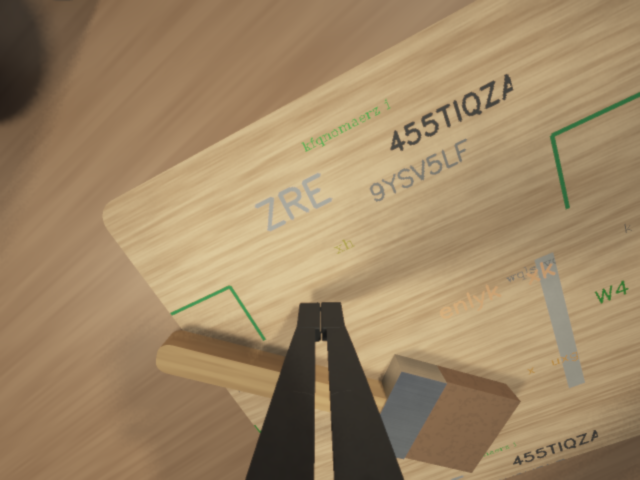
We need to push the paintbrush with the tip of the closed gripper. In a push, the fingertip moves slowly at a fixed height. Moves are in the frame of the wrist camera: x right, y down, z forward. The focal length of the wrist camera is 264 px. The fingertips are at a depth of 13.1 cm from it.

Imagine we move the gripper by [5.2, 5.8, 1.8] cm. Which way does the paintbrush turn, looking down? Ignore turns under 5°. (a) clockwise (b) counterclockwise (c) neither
a
